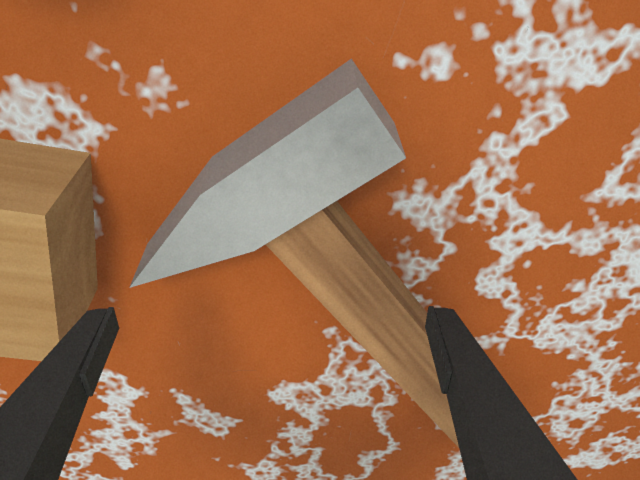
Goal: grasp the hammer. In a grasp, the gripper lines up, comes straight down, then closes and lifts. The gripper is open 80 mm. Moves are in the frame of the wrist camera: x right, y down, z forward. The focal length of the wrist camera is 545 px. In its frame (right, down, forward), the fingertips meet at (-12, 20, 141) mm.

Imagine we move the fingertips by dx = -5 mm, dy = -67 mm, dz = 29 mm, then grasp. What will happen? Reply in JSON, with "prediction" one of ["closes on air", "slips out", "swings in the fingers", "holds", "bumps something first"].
{"prediction": "slips out"}

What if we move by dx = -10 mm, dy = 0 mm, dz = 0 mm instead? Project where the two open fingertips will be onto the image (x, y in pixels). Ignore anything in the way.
(79, 317) and (389, 316)
